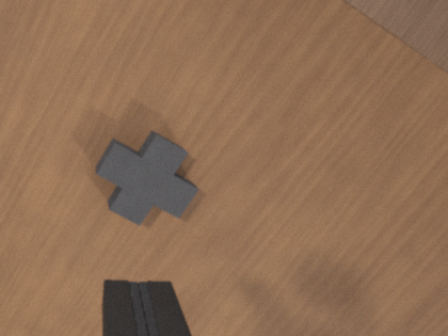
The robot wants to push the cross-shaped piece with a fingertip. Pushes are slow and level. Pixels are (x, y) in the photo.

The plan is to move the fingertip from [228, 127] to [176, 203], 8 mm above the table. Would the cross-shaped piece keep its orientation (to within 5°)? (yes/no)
no
